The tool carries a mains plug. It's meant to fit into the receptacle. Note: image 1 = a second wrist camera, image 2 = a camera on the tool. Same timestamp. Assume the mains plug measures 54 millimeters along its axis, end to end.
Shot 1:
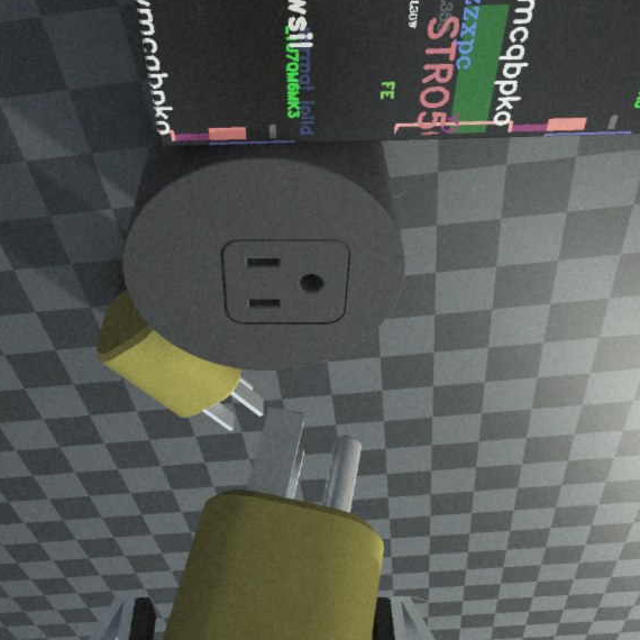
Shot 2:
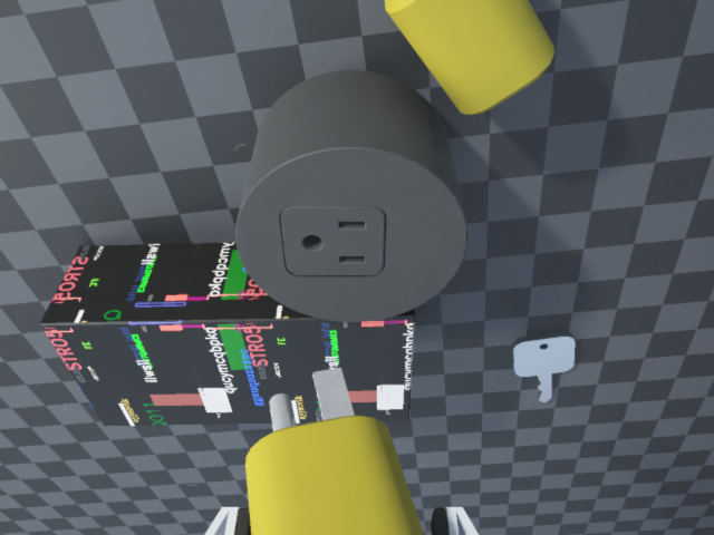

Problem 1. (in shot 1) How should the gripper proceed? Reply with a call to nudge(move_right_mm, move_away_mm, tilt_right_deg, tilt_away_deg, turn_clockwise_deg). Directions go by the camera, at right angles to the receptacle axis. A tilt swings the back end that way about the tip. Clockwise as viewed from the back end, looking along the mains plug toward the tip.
nudge(-5.4, 5.1, 13, -7, 0)
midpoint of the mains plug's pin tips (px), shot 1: (315, 434)
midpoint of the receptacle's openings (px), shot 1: (285, 284)
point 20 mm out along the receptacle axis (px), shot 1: (285, 348)
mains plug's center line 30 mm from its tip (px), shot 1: (277, 606)
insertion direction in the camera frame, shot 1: [0.00, -0.69, 0.72]
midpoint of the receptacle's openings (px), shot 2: (333, 243)
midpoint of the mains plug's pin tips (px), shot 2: (305, 394)
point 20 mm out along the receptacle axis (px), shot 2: (331, 295)
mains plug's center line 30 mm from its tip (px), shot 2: (330, 515)
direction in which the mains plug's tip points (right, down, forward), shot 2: [-0.22, -0.58, 0.79]
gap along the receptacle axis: 45.8 mm
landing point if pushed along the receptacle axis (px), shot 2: (316, 257)
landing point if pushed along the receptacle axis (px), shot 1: (308, 266)
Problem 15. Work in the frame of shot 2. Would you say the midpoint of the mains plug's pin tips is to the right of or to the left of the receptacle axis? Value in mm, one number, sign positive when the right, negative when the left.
-4.7
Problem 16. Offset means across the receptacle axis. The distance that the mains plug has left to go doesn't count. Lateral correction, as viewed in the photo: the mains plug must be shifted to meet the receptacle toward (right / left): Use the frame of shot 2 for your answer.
Right
